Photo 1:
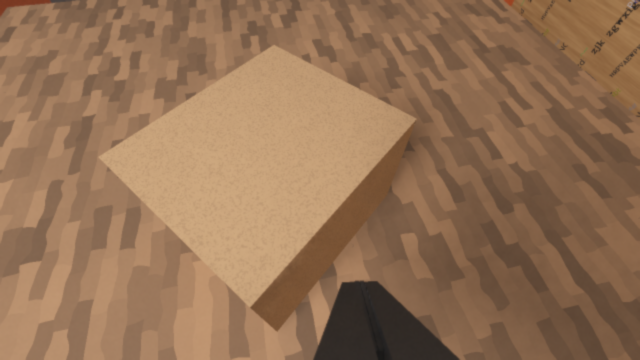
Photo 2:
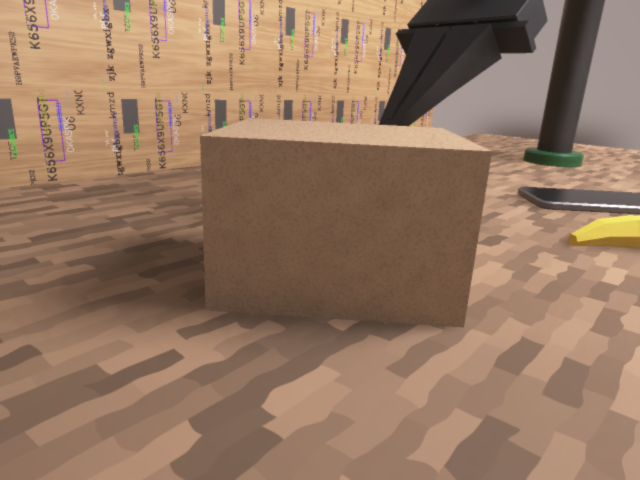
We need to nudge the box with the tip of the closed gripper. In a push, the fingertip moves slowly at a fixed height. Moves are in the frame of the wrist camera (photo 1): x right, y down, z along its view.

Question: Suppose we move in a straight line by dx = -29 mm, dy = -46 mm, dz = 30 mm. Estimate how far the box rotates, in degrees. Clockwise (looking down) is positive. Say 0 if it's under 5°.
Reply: 0

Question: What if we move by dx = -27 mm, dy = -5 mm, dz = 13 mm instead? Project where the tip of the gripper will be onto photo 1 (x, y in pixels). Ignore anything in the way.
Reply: (296, 265)
